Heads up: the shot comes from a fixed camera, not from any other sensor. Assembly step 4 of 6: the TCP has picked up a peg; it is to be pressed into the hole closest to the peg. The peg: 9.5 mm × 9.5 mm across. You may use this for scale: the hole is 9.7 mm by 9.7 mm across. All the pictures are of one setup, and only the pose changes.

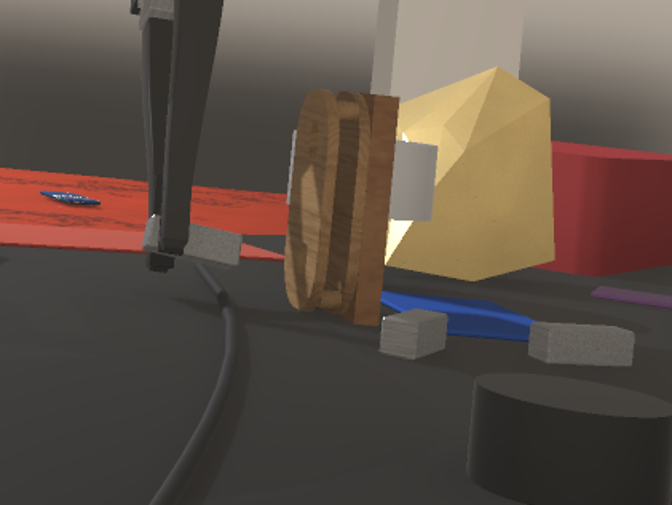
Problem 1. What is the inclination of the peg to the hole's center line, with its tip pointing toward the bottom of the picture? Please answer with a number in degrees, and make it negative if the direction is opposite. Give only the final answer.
8
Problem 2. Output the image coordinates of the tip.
(236, 252)
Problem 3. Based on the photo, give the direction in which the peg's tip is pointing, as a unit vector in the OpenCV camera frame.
[0.97, 0.24, 0.10]
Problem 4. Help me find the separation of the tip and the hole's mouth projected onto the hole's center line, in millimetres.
19.3 mm

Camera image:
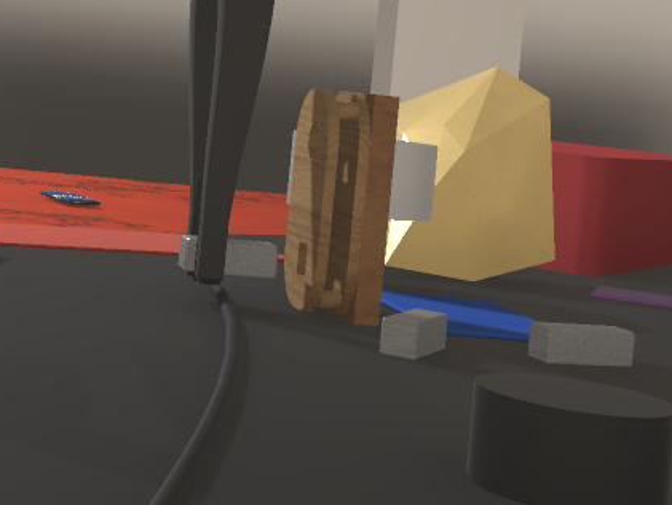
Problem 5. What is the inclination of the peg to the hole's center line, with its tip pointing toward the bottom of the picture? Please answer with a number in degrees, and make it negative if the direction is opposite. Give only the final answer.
0
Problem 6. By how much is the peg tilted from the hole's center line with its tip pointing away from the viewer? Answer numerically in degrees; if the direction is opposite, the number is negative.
1
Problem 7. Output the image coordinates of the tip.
(273, 260)
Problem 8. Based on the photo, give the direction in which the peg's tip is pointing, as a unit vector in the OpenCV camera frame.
[0.98, 0.11, 0.14]
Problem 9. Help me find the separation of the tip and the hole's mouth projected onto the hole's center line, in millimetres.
8.8 mm

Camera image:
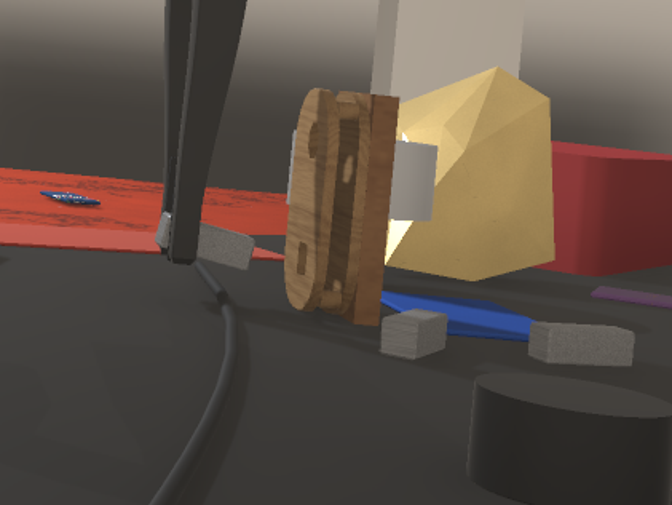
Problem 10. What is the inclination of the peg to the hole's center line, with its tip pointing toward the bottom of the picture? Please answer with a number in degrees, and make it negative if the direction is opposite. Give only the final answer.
10
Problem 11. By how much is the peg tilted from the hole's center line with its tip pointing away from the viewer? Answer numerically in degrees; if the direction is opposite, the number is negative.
4
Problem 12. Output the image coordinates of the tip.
(248, 253)
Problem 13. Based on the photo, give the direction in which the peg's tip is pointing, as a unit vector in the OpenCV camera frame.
[0.94, 0.29, 0.16]
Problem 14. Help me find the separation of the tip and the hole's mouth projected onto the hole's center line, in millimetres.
15.3 mm

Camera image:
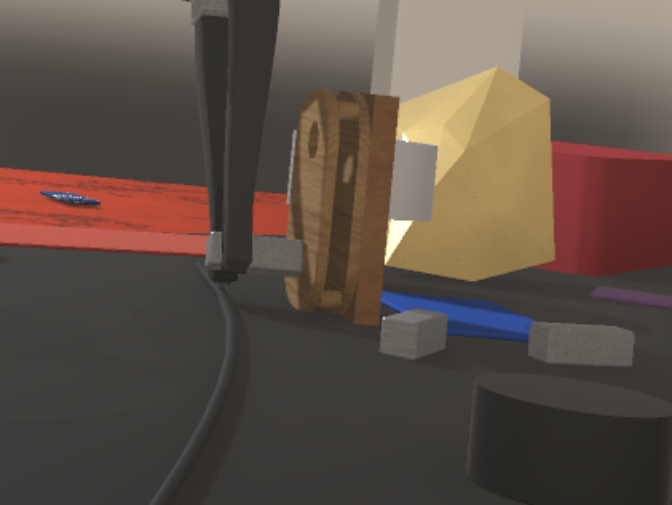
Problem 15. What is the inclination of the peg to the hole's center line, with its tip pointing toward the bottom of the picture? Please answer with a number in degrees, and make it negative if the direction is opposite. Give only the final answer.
0
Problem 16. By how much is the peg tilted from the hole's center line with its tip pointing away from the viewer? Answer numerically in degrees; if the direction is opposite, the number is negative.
-4
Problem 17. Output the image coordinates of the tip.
(300, 259)
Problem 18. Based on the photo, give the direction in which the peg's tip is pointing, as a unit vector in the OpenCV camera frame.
[0.99, 0.11, 0.05]
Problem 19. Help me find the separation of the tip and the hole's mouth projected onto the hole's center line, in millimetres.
0.5 mm

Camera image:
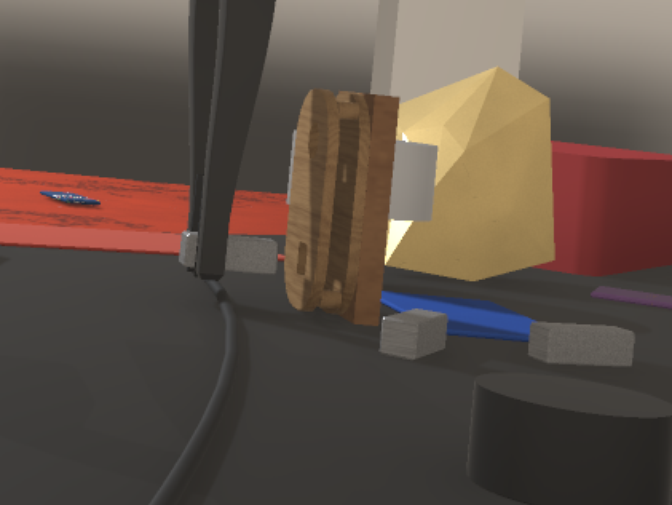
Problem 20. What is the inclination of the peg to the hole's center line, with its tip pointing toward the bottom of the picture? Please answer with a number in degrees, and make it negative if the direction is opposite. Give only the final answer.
0
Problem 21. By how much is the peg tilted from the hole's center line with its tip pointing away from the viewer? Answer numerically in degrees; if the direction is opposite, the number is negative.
0
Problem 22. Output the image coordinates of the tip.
(274, 256)
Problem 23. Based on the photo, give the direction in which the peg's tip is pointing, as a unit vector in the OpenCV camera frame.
[0.99, 0.11, 0.12]
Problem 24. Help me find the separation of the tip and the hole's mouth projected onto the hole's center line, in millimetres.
8.4 mm

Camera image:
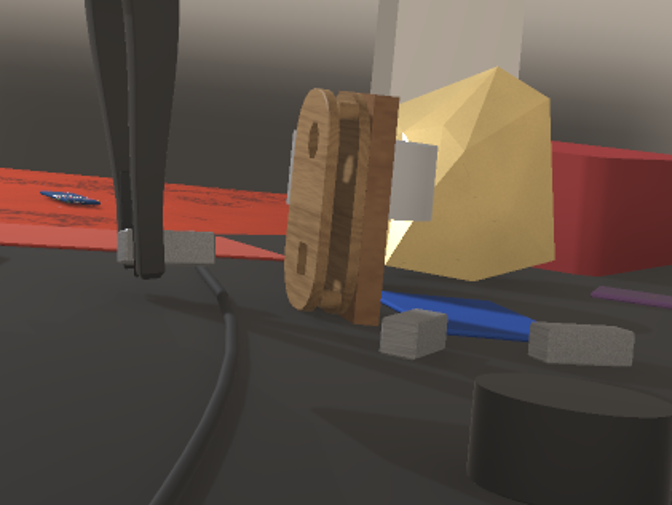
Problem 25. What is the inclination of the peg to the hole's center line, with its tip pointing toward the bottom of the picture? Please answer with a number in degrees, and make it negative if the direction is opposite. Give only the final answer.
-3
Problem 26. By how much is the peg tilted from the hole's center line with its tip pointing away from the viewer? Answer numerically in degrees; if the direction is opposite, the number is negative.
7
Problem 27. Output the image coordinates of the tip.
(210, 249)
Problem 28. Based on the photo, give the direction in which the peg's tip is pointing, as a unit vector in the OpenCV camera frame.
[0.97, 0.08, 0.24]
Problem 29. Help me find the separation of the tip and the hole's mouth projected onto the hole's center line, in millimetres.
26.5 mm

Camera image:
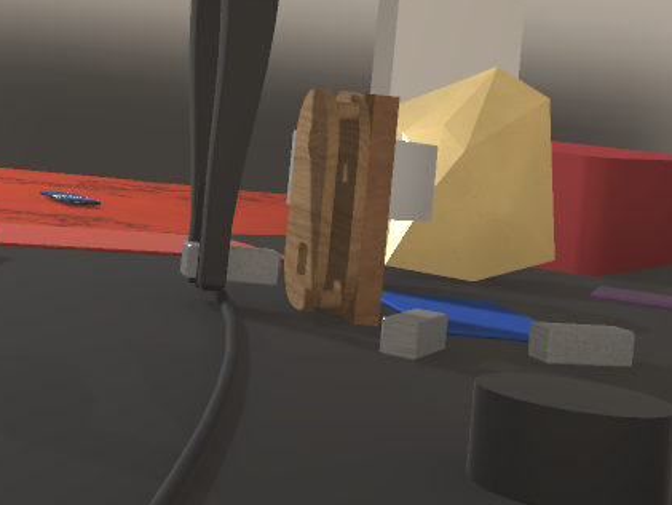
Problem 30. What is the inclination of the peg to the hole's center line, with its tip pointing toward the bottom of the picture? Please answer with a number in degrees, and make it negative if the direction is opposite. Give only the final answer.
0
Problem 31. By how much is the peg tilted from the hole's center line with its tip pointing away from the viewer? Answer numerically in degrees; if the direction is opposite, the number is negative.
0
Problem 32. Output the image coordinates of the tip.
(276, 267)
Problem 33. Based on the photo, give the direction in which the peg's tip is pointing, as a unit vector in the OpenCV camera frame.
[0.99, 0.11, 0.12]
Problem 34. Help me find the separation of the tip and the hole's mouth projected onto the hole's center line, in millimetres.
8.1 mm

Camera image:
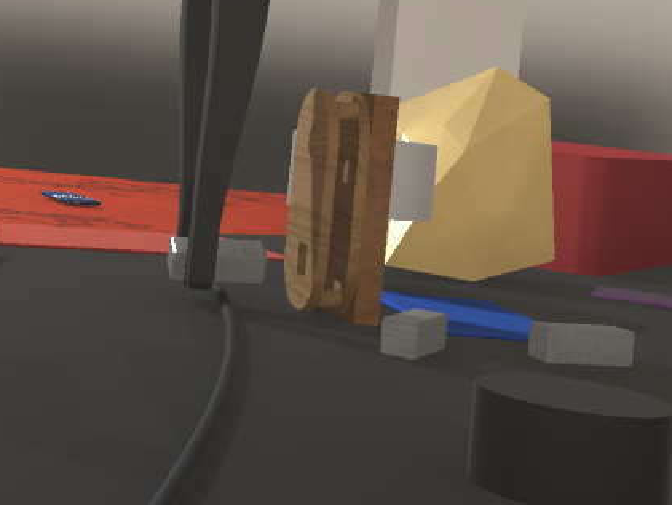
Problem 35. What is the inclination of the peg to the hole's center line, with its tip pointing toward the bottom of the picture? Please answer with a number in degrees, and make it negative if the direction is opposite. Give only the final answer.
-2
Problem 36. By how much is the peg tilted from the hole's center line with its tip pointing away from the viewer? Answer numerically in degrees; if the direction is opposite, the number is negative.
-1
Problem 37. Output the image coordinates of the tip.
(262, 262)
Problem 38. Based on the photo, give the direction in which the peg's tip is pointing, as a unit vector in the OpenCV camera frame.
[0.99, 0.07, 0.11]
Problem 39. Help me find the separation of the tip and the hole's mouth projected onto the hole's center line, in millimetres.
12.1 mm
